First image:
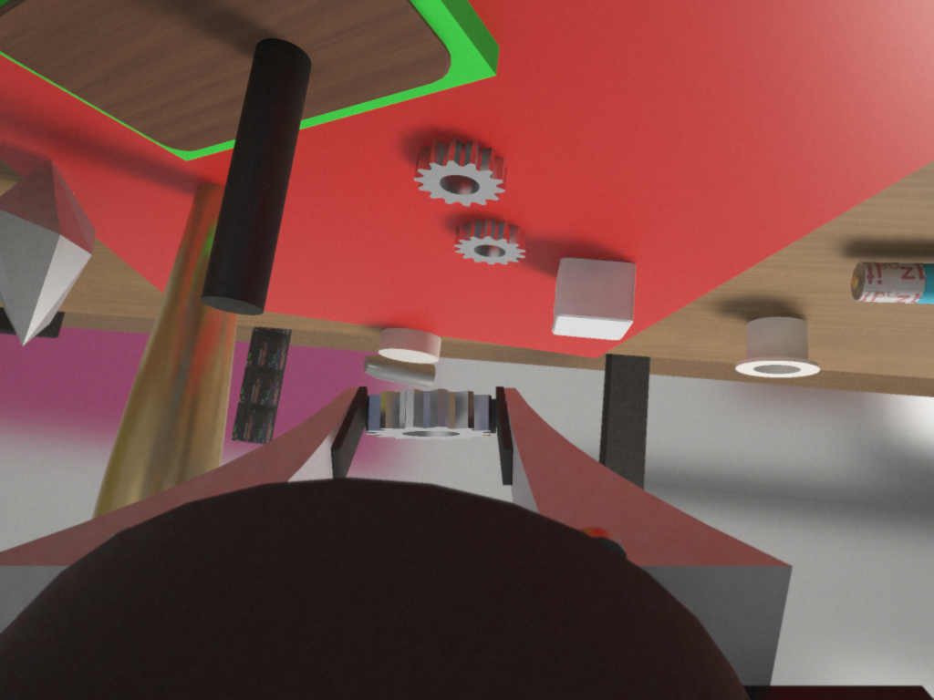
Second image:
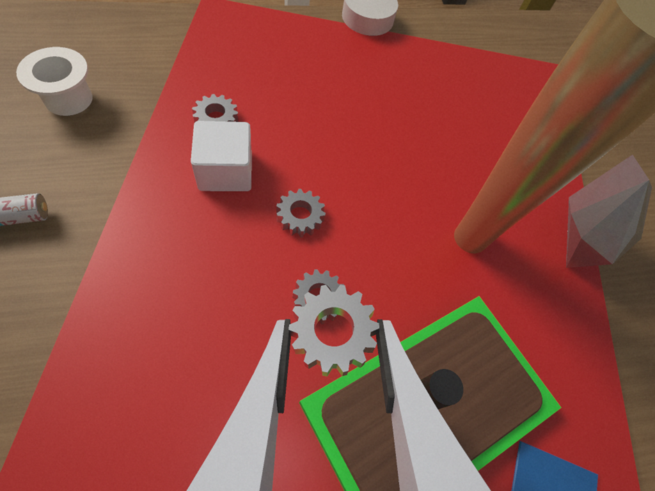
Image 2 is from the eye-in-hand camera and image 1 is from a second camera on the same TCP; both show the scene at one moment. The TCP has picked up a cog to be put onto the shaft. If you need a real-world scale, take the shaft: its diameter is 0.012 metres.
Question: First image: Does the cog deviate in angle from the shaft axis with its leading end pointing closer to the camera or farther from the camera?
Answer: farther
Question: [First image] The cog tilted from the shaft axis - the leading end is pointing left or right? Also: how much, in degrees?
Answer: left, 6°
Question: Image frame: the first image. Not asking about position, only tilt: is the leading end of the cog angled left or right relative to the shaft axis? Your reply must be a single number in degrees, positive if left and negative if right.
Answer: 6
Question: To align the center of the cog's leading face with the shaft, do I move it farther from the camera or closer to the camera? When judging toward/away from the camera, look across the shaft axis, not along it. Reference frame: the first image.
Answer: closer
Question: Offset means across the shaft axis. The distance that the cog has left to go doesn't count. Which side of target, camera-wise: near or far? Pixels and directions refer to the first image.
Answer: Far.
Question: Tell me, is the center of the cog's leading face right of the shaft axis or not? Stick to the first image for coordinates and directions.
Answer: yes
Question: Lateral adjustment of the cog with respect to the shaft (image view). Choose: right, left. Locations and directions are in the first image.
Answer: Left
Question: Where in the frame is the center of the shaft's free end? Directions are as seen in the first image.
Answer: (232, 306)
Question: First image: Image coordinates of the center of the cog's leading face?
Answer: (431, 399)
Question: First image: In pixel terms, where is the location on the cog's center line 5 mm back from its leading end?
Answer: (431, 422)
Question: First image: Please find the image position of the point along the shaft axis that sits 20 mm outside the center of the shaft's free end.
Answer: (211, 405)
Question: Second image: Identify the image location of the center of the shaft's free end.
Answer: (446, 386)
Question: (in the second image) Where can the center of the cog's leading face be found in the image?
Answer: (333, 332)
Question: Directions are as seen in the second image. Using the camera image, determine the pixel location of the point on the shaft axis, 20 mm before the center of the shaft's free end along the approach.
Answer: (470, 376)
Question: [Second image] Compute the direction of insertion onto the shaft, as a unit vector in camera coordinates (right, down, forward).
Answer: [-0.12, 0.45, 0.89]
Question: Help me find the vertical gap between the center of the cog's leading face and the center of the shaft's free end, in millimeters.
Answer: 12.2 mm
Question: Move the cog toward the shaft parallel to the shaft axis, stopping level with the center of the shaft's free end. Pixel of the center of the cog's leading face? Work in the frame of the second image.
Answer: (329, 342)
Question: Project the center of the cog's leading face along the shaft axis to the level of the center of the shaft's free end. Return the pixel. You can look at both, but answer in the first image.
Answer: (438, 345)
